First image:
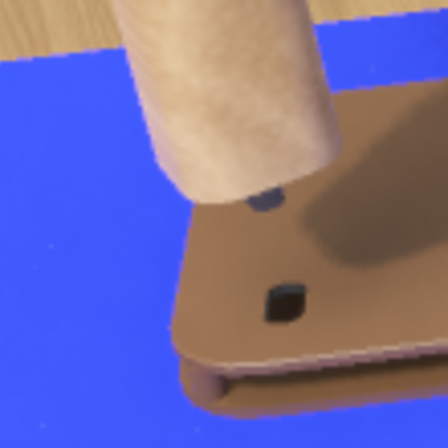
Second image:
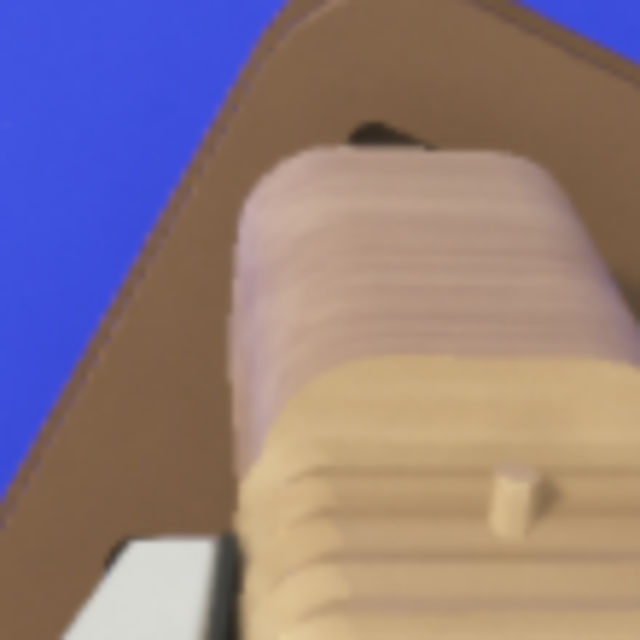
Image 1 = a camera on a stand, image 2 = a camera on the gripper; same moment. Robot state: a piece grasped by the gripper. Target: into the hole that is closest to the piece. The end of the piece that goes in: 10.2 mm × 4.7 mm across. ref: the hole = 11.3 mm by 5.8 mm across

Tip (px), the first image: (261, 196)
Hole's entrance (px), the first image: (285, 302)
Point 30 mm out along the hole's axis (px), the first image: (249, 116)
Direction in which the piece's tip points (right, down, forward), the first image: [0.17, 0.89, 0.43]
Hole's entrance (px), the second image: (402, 166)
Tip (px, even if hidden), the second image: (393, 252)
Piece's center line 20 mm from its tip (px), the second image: (427, 375)
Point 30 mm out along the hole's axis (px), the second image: (433, 338)
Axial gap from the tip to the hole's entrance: 18.7 mm
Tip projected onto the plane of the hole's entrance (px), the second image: (378, 154)
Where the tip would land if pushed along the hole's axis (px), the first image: (283, 312)
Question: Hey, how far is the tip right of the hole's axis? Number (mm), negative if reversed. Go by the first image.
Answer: -0.5
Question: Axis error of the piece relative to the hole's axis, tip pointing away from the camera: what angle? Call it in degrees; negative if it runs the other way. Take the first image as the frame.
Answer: -2
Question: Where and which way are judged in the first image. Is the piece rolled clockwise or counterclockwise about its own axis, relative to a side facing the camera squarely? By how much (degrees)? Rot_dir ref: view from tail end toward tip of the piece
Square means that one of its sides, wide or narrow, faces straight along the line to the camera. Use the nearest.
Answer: 12° counterclockwise
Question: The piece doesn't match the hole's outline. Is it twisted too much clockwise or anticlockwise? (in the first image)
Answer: anticlockwise
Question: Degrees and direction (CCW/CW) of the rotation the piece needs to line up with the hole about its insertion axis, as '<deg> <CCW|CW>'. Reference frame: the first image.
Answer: 23 CW
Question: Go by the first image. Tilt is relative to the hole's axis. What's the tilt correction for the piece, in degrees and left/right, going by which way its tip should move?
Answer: 4° left
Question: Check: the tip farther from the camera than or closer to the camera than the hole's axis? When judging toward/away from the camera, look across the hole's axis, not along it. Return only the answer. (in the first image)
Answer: Closer
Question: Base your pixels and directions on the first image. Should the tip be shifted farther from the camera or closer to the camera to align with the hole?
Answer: Farther
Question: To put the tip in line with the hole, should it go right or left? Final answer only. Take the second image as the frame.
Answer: Right
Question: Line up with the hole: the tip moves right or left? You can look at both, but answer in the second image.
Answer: Right
